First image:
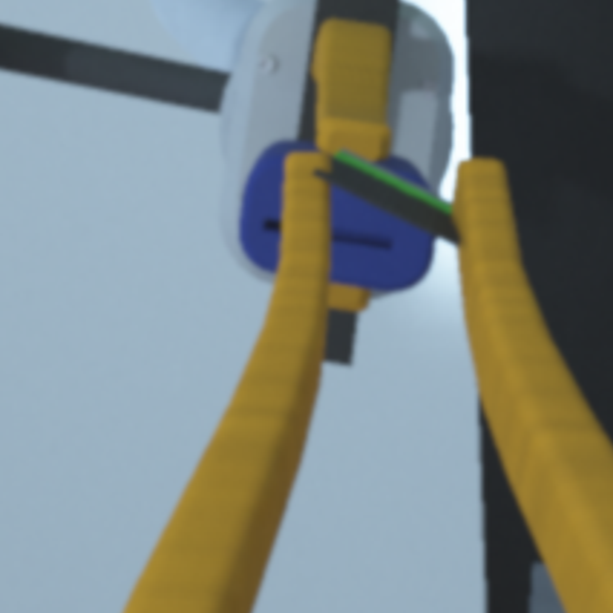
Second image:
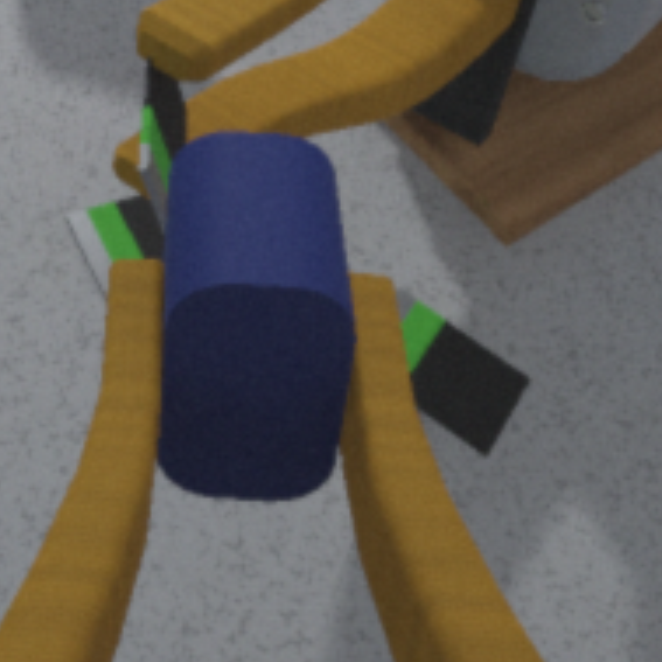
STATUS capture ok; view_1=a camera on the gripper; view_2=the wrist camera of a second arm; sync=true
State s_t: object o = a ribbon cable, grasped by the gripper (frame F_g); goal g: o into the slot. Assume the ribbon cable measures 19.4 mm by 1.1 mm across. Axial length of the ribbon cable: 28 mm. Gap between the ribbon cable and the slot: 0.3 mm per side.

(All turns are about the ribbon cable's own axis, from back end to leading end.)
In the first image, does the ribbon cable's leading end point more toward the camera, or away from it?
Away
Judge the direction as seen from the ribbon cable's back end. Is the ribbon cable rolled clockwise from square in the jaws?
Yes
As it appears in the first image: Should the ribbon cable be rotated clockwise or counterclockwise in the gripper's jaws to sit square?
Counterclockwise
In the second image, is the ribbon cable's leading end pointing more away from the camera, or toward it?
Toward
